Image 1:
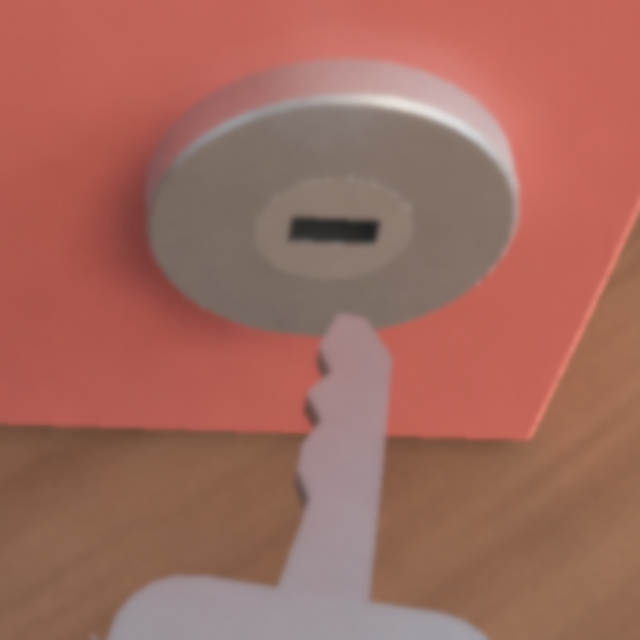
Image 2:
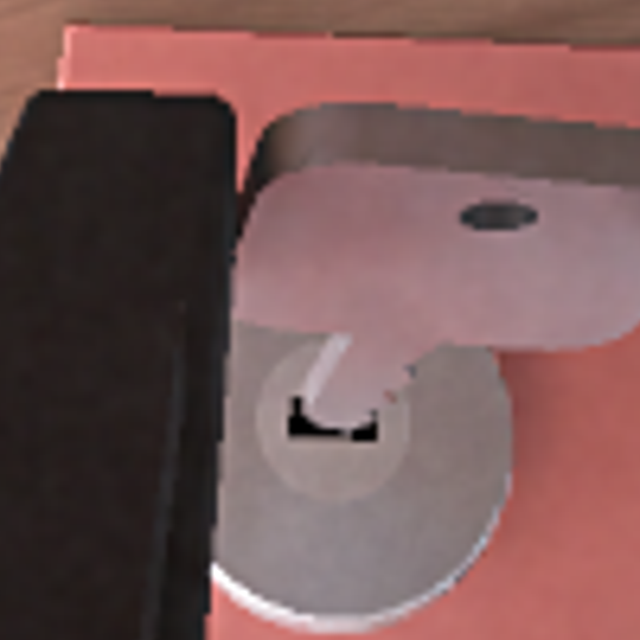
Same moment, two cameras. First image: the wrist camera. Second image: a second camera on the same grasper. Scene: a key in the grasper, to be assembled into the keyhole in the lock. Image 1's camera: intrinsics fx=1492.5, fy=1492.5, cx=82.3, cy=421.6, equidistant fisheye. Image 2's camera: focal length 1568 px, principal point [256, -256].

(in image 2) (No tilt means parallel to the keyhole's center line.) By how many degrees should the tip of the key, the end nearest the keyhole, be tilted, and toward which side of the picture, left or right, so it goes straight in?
9° to the right

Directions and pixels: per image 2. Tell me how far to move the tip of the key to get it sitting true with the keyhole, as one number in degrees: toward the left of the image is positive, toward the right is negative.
-9°

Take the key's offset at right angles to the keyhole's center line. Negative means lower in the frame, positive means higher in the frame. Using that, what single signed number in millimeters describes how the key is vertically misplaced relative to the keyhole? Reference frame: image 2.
-2.5 mm
